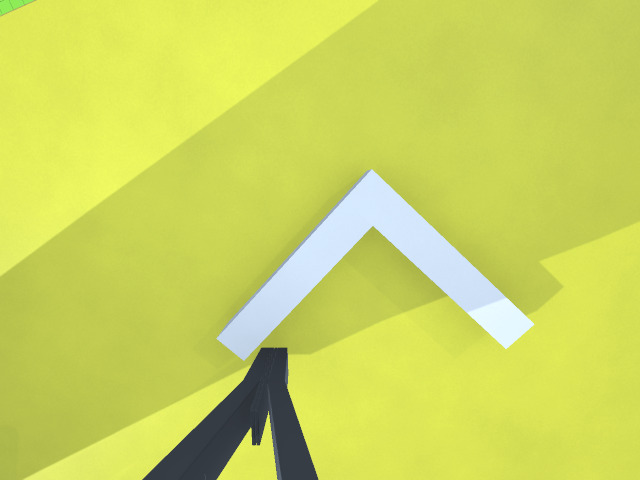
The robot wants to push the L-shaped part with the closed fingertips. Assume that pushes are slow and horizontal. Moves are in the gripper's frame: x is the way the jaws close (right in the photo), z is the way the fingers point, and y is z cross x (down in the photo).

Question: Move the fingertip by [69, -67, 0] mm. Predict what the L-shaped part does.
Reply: It slides along with almost no turn.

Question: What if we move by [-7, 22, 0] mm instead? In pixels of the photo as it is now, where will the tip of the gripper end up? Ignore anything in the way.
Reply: [262, 405]

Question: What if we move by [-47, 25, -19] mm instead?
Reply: [150, 444]
